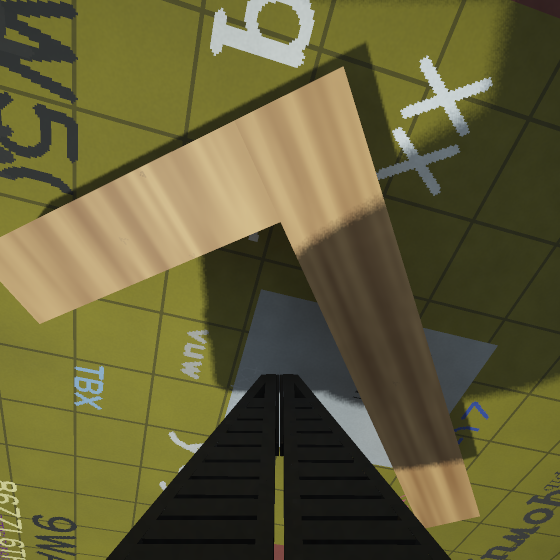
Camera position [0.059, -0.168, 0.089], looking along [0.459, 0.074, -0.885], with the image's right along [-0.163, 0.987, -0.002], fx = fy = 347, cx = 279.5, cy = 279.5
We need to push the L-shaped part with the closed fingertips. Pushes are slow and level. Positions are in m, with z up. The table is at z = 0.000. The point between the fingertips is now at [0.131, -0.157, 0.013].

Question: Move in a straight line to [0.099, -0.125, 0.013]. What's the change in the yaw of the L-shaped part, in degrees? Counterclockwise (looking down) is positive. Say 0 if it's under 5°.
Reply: 23
